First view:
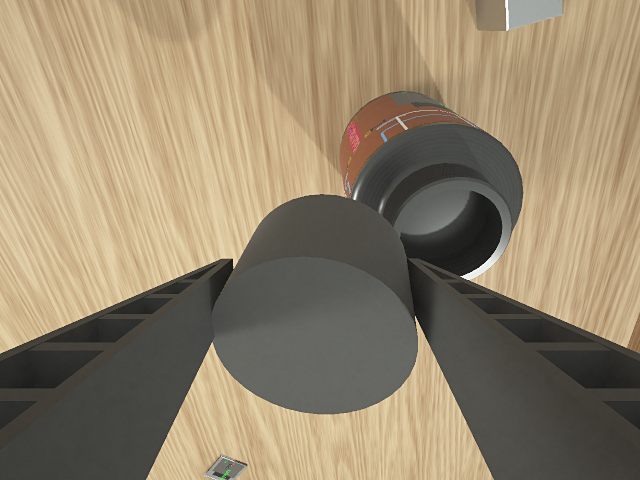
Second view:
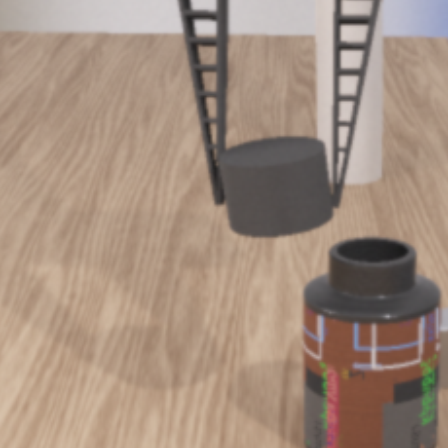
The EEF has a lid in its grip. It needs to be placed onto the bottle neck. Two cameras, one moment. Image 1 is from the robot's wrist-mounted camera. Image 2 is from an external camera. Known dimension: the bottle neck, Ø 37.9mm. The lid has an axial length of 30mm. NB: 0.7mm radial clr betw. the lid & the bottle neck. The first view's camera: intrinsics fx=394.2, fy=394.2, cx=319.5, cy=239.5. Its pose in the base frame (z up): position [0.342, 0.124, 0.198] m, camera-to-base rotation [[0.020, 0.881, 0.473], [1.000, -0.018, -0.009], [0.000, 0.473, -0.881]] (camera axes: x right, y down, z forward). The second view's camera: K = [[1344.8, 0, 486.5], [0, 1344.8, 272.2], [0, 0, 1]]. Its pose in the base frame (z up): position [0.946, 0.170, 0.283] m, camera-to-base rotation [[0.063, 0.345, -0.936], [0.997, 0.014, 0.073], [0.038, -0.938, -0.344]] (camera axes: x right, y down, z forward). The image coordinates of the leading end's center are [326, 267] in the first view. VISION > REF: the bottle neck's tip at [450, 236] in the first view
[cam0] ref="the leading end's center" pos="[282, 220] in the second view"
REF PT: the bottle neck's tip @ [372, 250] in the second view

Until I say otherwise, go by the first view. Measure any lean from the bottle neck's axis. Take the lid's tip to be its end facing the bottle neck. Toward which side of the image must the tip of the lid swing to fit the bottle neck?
Left
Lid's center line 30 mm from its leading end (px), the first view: [311, 344]
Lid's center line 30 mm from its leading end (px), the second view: [272, 151]
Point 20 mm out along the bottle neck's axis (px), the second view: [373, 205]
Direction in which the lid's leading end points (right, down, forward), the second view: [0.08, 0.93, 0.36]
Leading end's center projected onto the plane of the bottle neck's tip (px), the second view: [282, 250]
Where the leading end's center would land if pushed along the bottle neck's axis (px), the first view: [325, 243]
